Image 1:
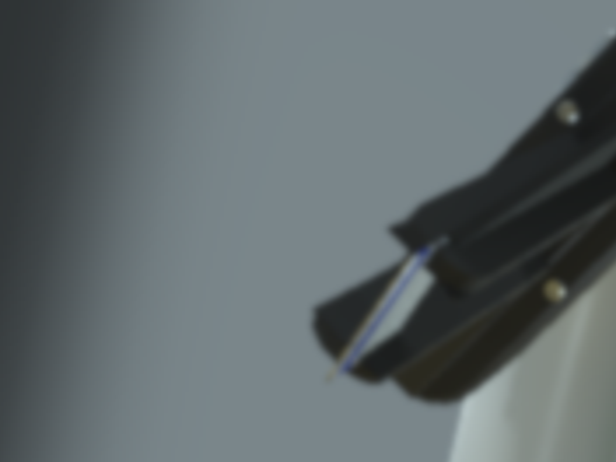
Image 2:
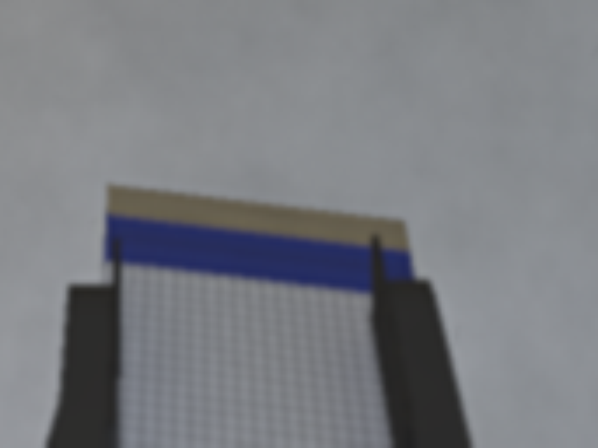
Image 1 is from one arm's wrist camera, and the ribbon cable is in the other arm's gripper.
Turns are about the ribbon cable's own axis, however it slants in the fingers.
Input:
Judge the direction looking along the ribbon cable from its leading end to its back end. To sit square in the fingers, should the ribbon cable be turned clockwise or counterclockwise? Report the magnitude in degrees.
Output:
8.7° clockwise

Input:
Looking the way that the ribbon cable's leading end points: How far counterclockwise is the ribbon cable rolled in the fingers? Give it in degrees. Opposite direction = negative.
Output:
-8.7
